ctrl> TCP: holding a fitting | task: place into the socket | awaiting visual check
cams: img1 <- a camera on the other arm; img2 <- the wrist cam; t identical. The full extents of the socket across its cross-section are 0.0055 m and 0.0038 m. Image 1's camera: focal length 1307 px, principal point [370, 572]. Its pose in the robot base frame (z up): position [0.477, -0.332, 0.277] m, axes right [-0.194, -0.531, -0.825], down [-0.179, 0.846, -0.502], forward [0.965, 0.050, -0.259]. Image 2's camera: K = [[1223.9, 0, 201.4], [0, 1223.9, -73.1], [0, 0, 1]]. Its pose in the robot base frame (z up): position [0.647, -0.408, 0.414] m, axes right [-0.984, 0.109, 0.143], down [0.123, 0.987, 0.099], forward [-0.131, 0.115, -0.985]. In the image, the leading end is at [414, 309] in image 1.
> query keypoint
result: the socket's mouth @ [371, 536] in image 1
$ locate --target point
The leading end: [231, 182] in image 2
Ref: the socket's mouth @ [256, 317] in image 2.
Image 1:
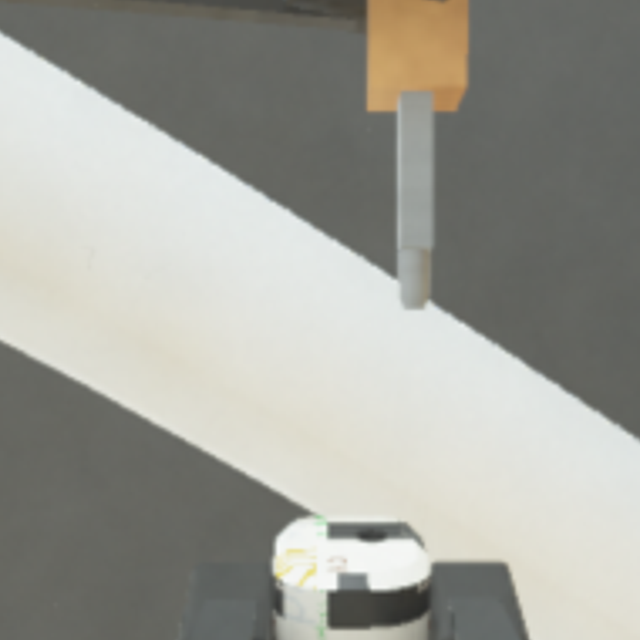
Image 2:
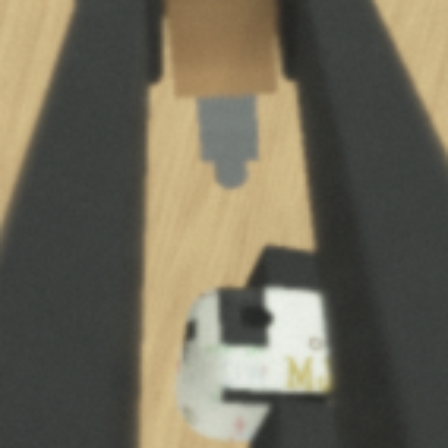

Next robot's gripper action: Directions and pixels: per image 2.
Tilt the fitting's tail end 10° to the right and 2° away from the viewer, pivoting on its leading end. Shift the fitting 8 mm to the right and 3 mm toward the viewer. Then guide it straight in.
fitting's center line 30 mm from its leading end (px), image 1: [415, 32]
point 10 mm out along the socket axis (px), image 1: [371, 450]
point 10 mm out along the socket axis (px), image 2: [267, 277]
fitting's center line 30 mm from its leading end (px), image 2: [222, 27]
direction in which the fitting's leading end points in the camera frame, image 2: [0.05, 0.78, 0.63]
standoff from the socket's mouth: 25 mm
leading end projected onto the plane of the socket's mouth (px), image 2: [208, 285]
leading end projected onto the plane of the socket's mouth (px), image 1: [411, 518]
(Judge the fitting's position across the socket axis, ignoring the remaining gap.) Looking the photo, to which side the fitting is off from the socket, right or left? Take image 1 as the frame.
Right
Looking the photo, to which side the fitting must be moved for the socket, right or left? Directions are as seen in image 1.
Left
